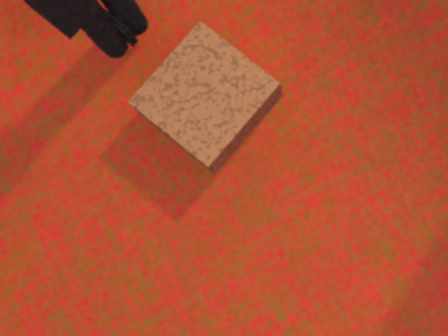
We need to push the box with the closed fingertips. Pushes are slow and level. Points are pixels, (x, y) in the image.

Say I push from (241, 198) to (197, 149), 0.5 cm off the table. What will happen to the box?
It slides, and turns clockwise by about 20° (seen from above).
